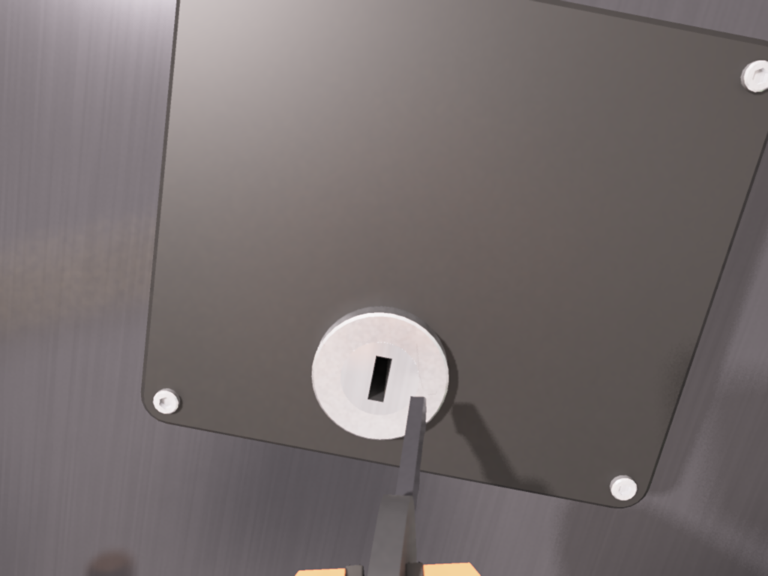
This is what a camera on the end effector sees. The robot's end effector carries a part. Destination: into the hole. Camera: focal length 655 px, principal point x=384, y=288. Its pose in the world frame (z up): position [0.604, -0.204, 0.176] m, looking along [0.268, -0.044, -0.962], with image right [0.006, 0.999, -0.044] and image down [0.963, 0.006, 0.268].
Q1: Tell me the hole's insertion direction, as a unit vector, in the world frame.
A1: [0.00, 0.00, -1.00]
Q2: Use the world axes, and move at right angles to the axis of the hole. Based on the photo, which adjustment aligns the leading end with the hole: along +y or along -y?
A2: -y
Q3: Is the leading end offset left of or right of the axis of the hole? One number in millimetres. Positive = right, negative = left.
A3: 6.8
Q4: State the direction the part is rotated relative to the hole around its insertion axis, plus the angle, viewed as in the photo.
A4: counterclockwise, 13°
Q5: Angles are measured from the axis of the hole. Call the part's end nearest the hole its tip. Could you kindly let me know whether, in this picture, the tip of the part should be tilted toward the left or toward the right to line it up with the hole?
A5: The tip should be tilted toward the left.
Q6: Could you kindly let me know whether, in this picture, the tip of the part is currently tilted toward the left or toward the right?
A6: The tip is tilted toward the right.
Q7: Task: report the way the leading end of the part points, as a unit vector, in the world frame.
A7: [-0.22, 0.09, -0.97]
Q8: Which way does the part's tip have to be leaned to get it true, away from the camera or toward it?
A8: Away
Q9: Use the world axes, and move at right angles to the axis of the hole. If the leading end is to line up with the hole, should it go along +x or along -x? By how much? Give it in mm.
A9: 0.2 mm -x
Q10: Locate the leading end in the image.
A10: x=419, y=403
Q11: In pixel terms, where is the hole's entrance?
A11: x=379, y=379
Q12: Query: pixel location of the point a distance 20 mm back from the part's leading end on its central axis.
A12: x=407, y=498
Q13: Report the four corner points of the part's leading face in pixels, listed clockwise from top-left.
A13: x=412, y=397, x=426, y=398, x=426, y=409, x=413, y=409
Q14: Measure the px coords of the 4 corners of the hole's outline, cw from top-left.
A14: x=375, y=355, x=392, y=358, x=383, y=402, x=367, y=399
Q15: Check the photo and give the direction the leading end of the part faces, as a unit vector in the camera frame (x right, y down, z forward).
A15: [0.13, -0.47, 0.87]
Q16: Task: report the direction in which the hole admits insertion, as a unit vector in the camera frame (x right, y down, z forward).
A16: [0.04, -0.27, 0.96]
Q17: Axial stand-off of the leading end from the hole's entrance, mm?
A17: 9.2 mm
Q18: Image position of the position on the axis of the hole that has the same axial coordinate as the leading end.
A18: x=376, y=402
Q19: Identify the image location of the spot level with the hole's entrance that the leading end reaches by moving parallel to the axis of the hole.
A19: x=419, y=380
